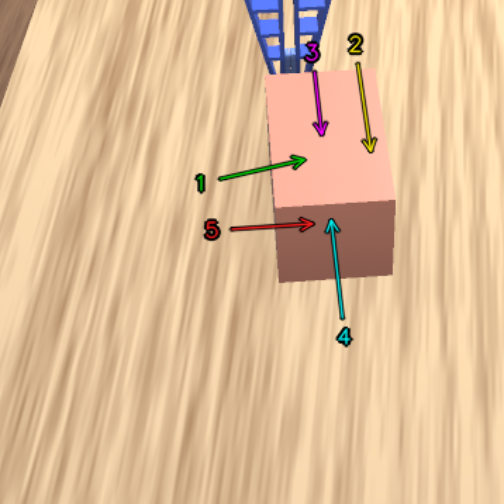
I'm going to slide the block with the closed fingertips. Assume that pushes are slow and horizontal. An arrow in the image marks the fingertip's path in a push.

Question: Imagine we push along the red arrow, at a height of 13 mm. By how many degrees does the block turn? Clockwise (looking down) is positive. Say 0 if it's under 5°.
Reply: -26
